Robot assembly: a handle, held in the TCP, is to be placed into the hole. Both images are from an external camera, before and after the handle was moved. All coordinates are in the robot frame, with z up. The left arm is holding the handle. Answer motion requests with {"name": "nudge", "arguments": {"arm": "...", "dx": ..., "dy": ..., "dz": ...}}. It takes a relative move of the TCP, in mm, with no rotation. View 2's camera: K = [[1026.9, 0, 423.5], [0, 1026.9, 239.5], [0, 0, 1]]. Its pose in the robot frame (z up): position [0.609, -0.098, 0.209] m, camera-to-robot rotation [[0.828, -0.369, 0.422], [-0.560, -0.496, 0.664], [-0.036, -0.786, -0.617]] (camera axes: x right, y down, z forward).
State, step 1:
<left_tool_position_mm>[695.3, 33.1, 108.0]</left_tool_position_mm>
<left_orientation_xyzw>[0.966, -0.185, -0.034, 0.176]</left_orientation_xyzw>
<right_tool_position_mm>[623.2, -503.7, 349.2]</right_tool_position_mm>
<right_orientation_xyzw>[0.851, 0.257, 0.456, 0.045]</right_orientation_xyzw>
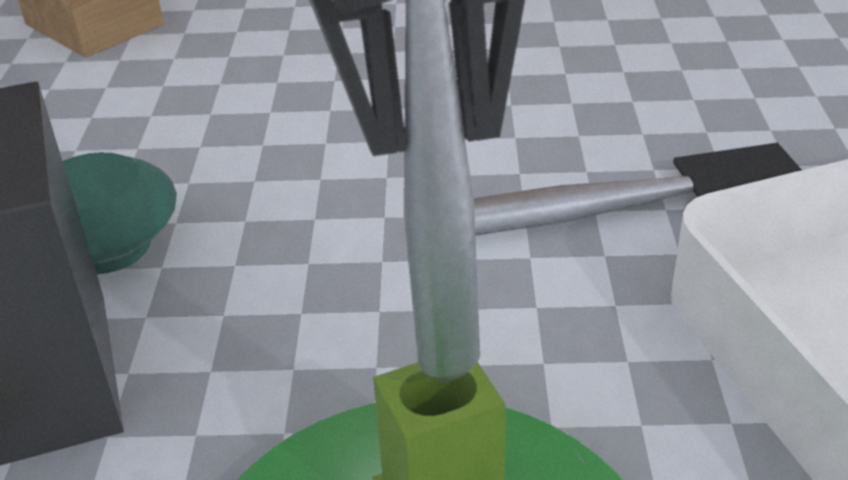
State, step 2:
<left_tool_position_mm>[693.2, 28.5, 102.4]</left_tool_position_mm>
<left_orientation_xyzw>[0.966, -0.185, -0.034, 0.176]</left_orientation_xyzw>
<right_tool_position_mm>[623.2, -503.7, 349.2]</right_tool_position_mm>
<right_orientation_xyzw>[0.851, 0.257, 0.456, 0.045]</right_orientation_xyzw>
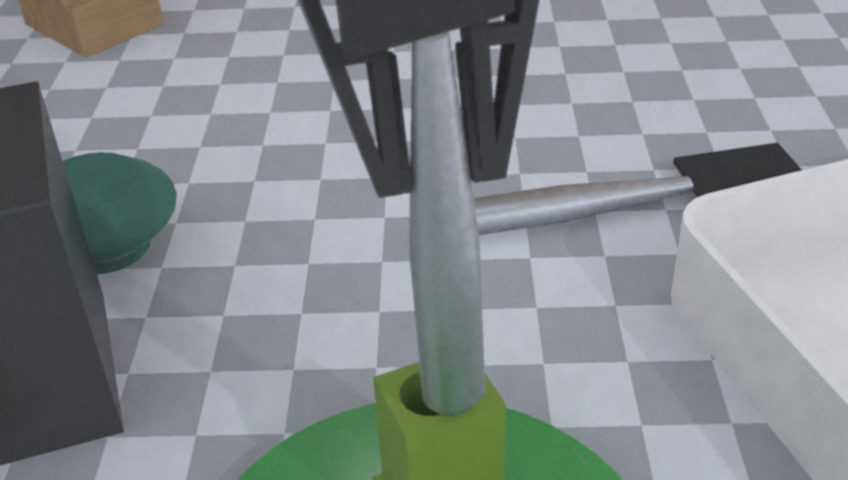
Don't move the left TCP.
{"name": "nudge", "arguments": {"arm": "left", "dx": 0.0, "dy": 0.0, "dz": 0.0}}

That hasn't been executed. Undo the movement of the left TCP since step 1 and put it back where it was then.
{"name": "nudge", "arguments": {"arm": "left", "dx": 2.1, "dy": 4.6, "dz": 5.6}}
